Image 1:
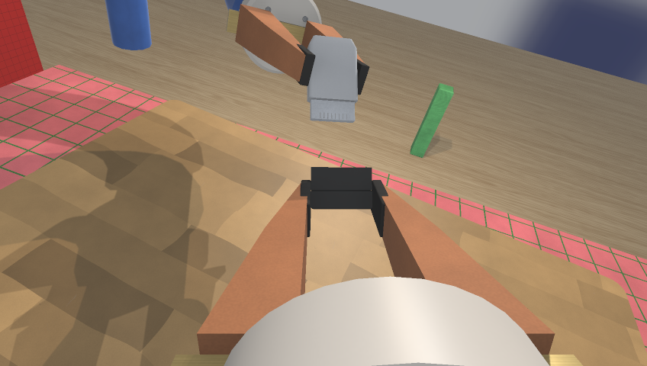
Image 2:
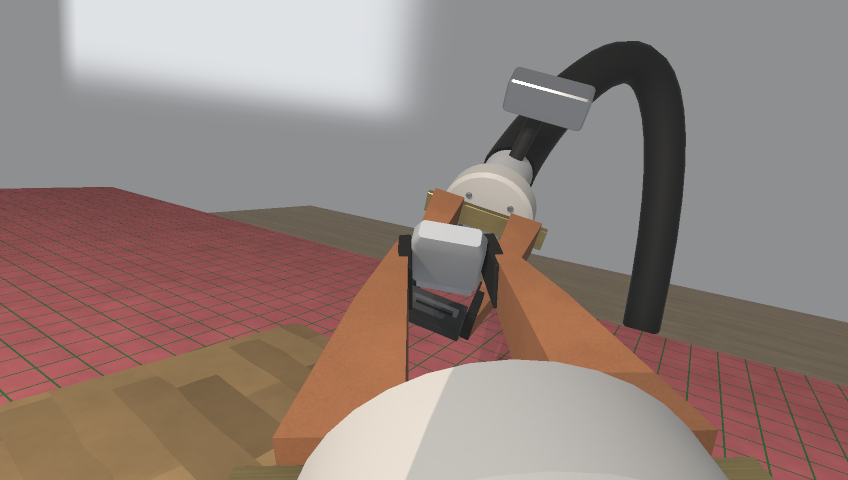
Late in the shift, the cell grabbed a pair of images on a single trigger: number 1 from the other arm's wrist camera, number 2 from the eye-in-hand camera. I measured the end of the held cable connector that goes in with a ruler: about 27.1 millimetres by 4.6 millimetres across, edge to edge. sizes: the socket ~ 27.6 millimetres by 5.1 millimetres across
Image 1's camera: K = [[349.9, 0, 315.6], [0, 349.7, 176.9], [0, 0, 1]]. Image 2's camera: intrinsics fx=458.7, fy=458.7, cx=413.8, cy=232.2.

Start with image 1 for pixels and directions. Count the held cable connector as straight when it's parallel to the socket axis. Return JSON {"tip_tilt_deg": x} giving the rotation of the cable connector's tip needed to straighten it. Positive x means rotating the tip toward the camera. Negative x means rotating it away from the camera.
{"tip_tilt_deg": -2}
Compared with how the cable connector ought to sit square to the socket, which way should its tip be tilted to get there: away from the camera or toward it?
Away from the camera
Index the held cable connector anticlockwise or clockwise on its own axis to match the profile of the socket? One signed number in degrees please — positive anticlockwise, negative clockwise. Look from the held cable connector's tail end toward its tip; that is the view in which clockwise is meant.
-12
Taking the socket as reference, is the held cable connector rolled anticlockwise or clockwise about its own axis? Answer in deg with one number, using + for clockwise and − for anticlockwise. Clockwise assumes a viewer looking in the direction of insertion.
-12
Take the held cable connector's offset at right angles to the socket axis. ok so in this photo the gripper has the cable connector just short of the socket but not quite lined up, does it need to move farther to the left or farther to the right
farther to the right
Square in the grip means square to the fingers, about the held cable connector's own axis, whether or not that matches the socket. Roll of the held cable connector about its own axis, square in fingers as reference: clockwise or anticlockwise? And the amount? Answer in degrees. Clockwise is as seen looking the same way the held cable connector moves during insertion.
Clockwise, 13°
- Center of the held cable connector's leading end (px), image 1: (332, 120)
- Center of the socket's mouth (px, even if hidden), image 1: (340, 168)
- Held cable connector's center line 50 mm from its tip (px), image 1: (331, 42)
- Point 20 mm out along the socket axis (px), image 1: (340, 135)
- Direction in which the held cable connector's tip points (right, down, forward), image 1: [0.00, 0.99, -0.13]
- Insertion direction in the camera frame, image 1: [0.00, 1.00, -0.09]
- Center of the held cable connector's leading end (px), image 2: (444, 287)
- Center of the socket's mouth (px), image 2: (434, 304)
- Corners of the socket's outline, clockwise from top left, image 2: (413, 291), (459, 310), (456, 318), (409, 299)
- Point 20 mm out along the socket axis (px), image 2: (435, 288)
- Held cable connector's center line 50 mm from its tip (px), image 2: (450, 235)
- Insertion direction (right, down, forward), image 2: [0.00, 0.55, 0.84]
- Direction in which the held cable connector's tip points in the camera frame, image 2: [0.01, 0.51, 0.86]
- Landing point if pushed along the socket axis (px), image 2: (441, 311)
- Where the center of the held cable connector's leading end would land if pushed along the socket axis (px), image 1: (332, 168)
